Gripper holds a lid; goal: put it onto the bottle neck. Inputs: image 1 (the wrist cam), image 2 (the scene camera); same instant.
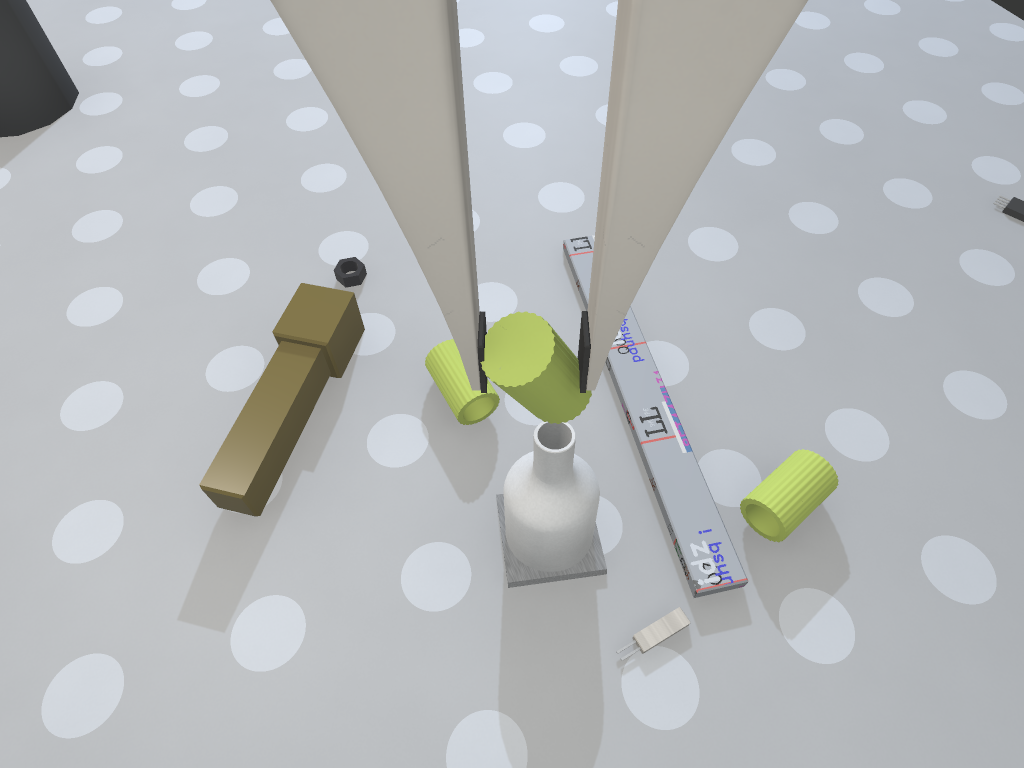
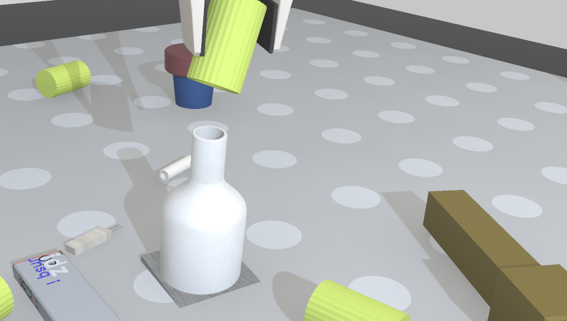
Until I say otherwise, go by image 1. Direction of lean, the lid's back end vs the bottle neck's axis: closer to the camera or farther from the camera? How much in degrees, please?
Closer, 21°
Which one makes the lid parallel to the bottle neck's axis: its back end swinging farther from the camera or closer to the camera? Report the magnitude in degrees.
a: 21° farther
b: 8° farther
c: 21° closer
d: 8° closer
a
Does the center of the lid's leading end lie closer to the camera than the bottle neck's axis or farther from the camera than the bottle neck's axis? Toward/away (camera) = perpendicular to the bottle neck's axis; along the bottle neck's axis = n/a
Farther
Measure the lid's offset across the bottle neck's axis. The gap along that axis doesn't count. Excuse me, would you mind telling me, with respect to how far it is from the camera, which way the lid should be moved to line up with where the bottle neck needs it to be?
Nearer the camera
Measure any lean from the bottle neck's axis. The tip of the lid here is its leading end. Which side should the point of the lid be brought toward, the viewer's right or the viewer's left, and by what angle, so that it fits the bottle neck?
The viewer's left, 20°
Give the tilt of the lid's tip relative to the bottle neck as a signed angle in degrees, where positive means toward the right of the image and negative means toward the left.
+20°
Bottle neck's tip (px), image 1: (554, 435)
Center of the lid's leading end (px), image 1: (559, 390)
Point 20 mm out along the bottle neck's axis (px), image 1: (557, 392)
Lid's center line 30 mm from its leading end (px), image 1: (518, 350)
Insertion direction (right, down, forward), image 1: [0.02, 0.64, 0.77]
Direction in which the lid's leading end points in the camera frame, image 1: [0.39, 0.33, 0.86]
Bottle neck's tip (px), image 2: (209, 133)
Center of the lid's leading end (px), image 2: (213, 85)
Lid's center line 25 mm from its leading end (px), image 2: (235, 16)
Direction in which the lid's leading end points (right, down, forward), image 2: [-0.30, 0.95, 0.01]
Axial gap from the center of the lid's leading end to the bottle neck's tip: 19.0 mm
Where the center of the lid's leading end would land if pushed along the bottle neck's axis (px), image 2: (209, 135)
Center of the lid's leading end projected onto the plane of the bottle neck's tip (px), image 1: (556, 430)
